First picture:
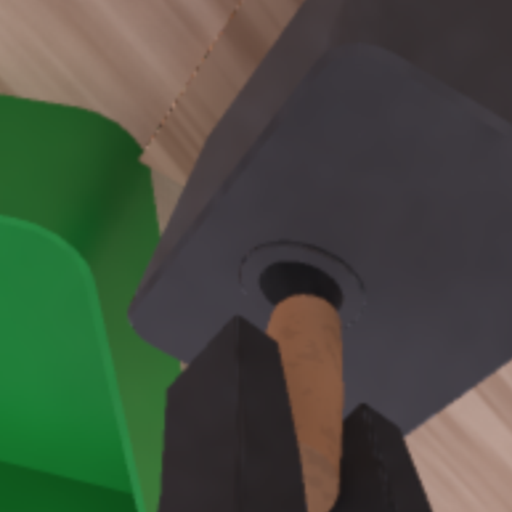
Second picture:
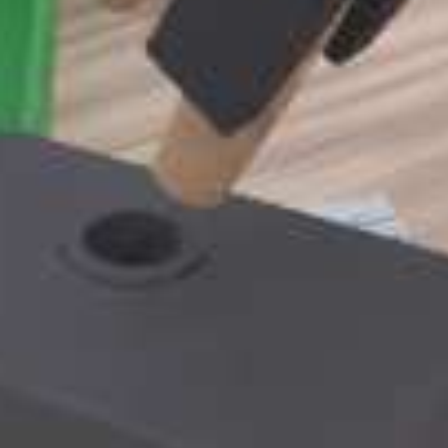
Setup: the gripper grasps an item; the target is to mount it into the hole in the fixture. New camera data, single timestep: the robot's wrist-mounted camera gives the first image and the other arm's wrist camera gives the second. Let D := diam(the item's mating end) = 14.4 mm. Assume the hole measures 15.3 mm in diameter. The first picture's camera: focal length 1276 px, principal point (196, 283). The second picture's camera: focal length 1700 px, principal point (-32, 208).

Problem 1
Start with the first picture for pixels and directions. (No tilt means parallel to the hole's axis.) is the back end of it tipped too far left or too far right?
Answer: right
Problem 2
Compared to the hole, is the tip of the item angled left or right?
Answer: Left.
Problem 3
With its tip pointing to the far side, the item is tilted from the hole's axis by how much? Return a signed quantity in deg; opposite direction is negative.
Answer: 22
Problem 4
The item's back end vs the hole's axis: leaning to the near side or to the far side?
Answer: near side
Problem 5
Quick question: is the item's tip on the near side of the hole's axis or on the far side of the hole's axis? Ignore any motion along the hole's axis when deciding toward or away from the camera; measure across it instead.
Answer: near side
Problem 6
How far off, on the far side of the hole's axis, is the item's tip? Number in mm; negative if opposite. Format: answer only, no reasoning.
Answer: -9
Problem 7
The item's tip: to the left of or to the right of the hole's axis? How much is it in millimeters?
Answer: right, 3 mm
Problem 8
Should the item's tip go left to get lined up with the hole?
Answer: yes
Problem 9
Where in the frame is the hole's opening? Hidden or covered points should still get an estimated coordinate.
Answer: (300, 290)
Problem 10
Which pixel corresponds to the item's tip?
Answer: (305, 325)
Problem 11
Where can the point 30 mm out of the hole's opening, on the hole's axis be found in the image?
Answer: (251, 429)
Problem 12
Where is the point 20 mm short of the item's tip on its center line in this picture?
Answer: (295, 395)
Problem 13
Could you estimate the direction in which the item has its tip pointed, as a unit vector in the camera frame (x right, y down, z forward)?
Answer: [0.15, -0.49, 0.86]
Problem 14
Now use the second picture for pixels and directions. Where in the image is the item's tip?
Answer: (190, 178)
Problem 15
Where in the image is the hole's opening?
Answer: (133, 237)
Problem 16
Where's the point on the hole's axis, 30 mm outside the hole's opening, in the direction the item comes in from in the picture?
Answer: (134, 60)
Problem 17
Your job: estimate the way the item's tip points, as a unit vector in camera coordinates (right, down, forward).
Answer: [-0.28, 0.68, 0.67]
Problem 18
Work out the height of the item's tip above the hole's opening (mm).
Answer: 13 mm
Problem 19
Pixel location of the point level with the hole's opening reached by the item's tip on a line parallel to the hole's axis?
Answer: (187, 255)
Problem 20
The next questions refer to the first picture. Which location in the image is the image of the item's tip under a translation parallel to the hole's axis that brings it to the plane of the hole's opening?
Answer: (326, 265)
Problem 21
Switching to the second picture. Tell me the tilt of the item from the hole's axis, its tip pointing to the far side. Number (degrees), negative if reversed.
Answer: 10
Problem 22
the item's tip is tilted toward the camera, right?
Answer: no
